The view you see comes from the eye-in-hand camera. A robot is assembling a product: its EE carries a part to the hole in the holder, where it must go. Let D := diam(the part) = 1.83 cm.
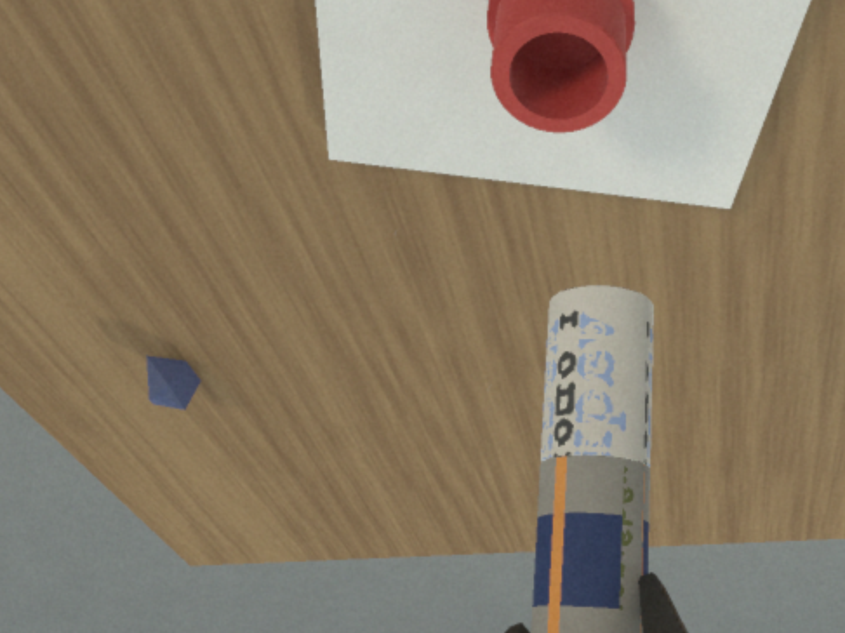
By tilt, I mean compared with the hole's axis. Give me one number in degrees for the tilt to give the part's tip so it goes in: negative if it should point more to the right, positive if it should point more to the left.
+2°
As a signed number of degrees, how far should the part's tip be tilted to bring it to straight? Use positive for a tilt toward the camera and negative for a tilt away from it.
-20°
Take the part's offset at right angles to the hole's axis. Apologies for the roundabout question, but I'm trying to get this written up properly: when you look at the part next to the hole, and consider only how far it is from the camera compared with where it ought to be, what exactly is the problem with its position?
It's too far from the camera
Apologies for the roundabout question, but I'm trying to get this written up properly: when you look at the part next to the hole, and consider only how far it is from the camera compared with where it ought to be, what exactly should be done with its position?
Move it closer to the camera
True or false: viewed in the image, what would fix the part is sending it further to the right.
False
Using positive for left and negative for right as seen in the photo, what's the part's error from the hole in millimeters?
-8.6 mm
